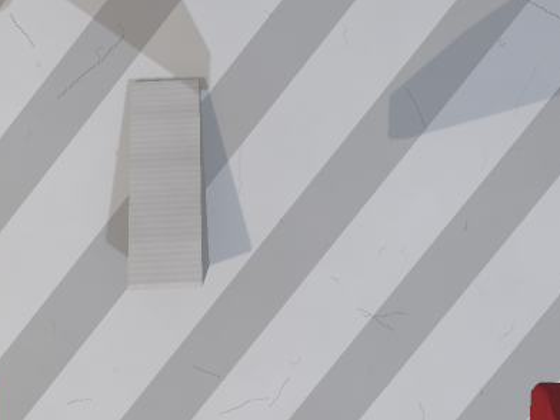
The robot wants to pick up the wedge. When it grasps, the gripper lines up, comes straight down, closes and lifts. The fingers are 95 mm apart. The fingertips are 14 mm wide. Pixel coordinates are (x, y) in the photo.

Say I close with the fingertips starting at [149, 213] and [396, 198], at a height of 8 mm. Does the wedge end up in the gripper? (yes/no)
no
